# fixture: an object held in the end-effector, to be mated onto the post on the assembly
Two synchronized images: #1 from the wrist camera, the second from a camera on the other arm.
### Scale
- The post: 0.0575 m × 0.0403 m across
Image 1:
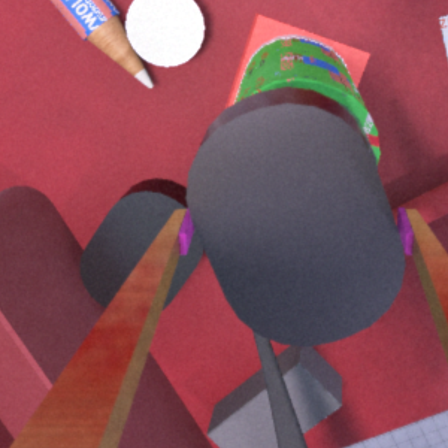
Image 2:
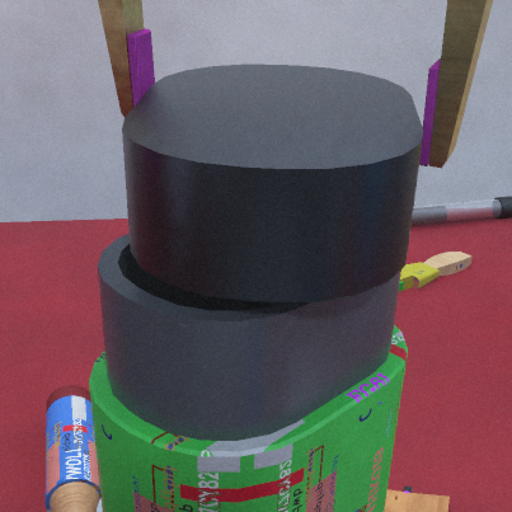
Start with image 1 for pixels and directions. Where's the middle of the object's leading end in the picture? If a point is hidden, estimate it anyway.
(296, 202)

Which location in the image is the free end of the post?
(291, 209)

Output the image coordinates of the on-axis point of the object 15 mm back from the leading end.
(297, 223)

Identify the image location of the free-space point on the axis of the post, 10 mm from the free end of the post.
(292, 223)

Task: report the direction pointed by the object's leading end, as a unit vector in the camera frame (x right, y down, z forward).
[-0.02, -0.29, 0.96]

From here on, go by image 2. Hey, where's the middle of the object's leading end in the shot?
(273, 219)

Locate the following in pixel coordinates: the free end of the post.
(257, 246)

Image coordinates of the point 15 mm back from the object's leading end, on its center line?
(276, 135)

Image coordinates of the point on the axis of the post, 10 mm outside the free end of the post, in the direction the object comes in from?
(259, 192)

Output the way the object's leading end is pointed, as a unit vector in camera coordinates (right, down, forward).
[-0.03, 0.85, 0.52]

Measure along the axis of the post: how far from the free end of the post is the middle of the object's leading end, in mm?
4 mm

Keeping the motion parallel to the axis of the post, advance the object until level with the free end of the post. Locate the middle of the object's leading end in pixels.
(272, 240)

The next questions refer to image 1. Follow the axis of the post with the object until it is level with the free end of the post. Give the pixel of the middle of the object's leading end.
(296, 197)

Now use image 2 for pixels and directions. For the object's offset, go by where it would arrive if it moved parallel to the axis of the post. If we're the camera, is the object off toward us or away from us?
away from us

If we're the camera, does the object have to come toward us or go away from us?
toward us

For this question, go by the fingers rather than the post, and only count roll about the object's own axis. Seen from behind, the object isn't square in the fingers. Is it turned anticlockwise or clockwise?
anticlockwise

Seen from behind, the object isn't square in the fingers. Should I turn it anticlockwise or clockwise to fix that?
clockwise

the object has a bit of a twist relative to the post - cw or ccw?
ccw

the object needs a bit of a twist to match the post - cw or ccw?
cw

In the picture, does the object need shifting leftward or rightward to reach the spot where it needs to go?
It needs shifting leftward.

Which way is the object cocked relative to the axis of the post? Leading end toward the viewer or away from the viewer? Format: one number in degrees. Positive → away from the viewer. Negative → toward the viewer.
0

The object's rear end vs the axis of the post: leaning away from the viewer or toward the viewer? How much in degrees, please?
0°
